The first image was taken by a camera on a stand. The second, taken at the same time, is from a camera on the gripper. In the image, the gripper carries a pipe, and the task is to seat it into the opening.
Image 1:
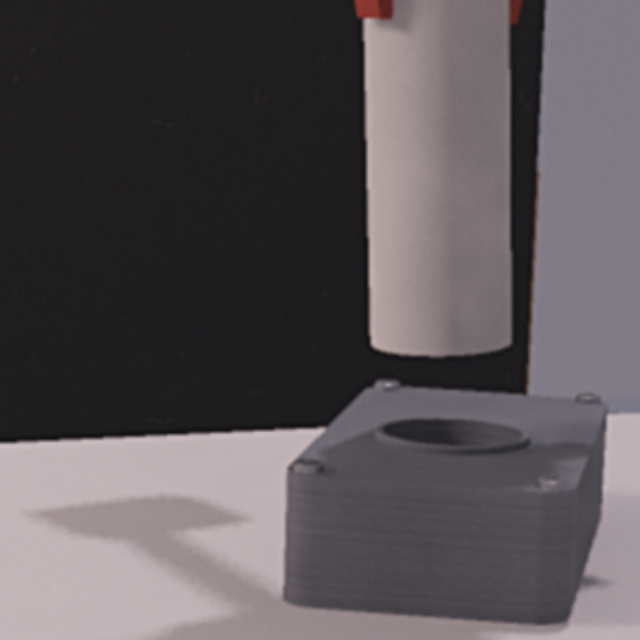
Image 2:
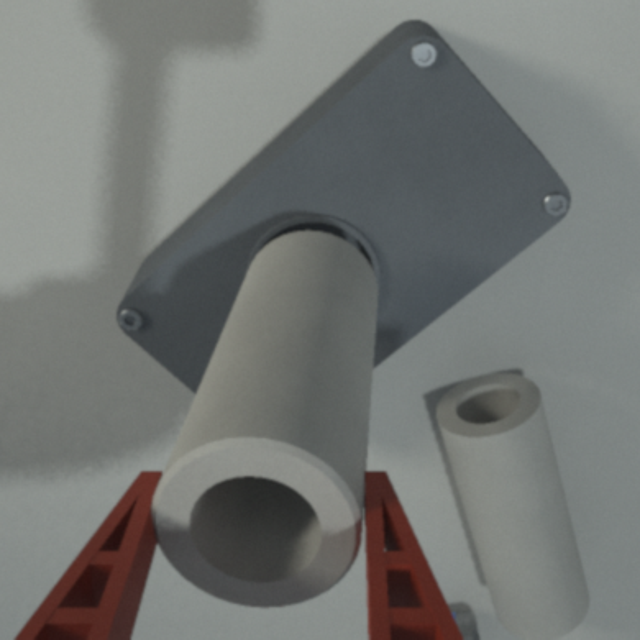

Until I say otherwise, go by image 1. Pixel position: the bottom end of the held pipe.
(441, 342)
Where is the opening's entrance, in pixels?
(452, 431)
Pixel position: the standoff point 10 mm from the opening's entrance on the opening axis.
(454, 391)
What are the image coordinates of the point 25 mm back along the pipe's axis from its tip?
(439, 240)
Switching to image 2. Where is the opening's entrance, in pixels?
(313, 279)
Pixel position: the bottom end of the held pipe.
(311, 292)
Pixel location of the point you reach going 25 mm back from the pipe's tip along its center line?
(300, 339)
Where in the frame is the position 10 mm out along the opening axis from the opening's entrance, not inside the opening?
(312, 294)
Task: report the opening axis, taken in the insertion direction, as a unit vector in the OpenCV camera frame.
[0.00, -0.39, 0.92]
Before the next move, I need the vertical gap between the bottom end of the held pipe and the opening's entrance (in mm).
21
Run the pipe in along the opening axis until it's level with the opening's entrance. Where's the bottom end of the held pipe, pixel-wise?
(314, 259)
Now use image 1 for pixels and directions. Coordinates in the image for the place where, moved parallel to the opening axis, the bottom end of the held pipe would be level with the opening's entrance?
(437, 427)
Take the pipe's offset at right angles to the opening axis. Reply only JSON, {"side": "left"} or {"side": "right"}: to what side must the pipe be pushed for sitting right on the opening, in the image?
{"side": "right"}
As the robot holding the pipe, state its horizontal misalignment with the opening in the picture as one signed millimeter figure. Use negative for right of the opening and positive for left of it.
+4 mm
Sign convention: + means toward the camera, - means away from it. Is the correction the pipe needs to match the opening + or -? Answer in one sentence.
The correction is +.
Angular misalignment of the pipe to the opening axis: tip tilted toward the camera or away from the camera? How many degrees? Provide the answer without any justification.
2 deg away
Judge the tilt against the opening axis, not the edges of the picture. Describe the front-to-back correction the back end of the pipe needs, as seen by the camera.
Leaning away from the camera
